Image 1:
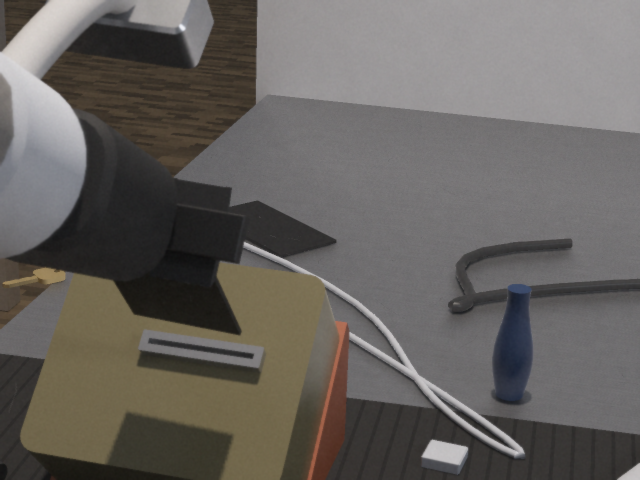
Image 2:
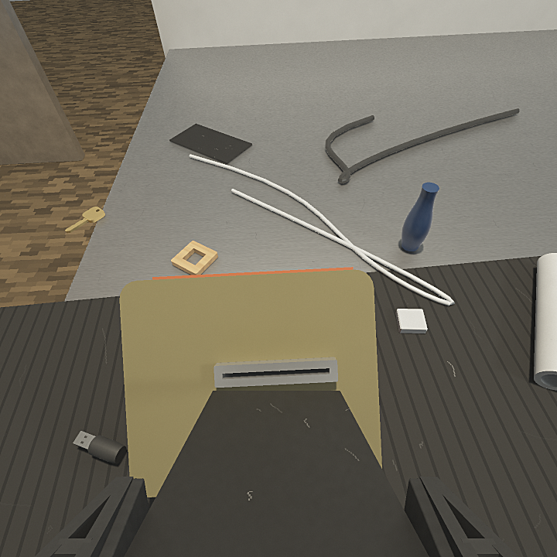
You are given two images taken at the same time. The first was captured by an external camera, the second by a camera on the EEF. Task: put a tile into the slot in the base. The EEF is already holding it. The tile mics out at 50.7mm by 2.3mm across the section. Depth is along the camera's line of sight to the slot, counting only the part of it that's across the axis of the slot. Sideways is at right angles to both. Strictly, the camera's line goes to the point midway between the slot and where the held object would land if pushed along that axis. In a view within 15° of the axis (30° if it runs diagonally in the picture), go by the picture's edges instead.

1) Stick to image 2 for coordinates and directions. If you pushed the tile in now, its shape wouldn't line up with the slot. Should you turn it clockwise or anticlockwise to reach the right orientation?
Turn it anticlockwise.
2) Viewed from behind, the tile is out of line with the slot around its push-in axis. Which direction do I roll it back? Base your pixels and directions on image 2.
Counterclockwise
